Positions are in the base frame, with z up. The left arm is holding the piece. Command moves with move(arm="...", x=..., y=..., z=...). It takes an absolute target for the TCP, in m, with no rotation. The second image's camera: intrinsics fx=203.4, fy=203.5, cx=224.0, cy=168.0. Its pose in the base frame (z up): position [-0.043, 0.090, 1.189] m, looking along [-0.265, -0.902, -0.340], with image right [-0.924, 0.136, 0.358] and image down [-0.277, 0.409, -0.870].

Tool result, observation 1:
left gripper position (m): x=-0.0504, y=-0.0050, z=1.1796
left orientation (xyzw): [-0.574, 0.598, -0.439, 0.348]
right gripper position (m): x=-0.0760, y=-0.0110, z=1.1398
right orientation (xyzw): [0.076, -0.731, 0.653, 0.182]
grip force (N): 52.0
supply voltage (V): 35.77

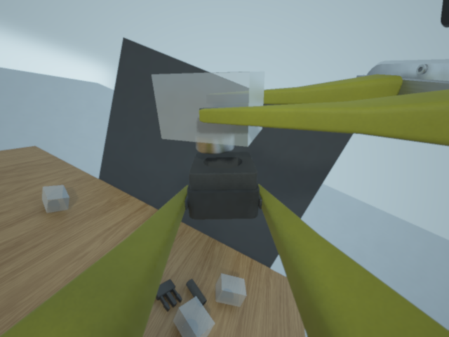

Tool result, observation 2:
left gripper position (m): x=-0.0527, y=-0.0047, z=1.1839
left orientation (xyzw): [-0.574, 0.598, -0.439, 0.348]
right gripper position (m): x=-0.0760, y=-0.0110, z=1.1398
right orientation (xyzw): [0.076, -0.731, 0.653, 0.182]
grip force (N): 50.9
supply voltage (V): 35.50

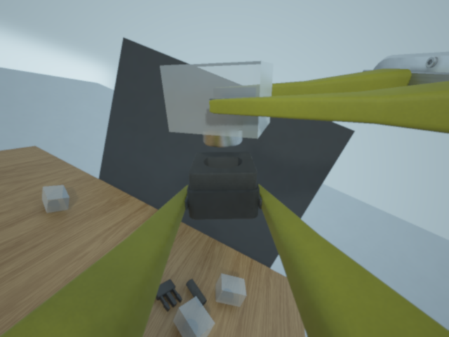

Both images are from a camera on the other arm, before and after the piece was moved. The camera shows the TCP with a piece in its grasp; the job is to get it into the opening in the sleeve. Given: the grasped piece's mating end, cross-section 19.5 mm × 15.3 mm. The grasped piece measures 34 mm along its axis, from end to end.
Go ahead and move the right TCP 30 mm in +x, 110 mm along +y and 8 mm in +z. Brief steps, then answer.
Now at x=-0.0760, y=-0.0110, z=1.1398
Move by x=0.0300, y=0.1100, z=0.0080
x: -0.0760 + 0.0300 = -0.0460
y: -0.0110 + 0.1100 = 0.0990
z: 1.1398 + 0.0080 = 1.1478
Answer: move(arm="right", x=-0.0460, y=0.0990, z=1.1478)

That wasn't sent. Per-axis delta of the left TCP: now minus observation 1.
x=-0.0023, y=0.0003, z=0.0043

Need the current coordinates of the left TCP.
x=-0.0527, y=-0.0047, z=1.1839
